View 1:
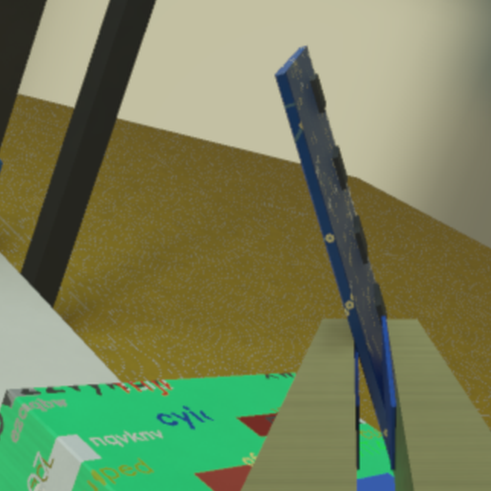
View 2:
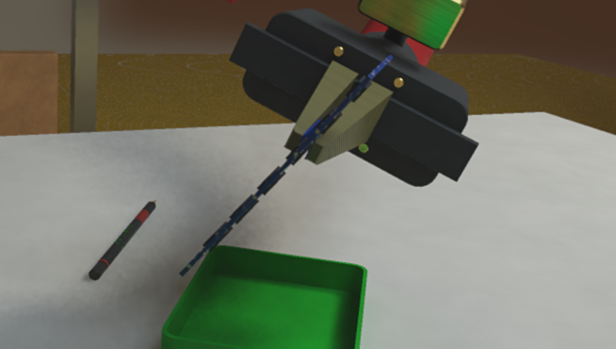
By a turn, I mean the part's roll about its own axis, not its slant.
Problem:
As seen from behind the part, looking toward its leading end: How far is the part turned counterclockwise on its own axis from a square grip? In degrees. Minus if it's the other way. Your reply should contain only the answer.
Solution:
16

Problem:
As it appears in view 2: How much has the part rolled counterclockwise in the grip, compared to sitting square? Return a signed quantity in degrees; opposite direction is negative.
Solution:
-16
